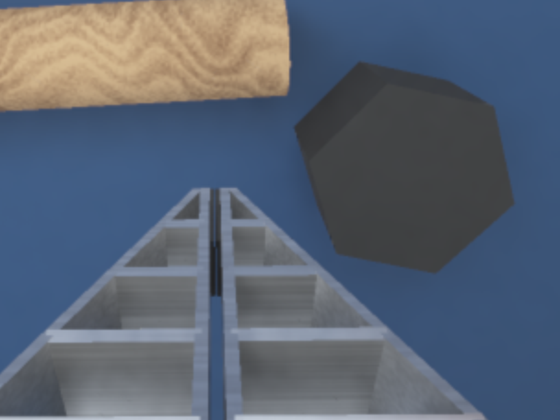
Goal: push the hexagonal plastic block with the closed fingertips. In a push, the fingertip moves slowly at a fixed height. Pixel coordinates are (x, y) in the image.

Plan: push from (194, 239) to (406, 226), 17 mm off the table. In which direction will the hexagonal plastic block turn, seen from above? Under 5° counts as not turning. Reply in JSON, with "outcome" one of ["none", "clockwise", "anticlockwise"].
{"outcome": "anticlockwise"}
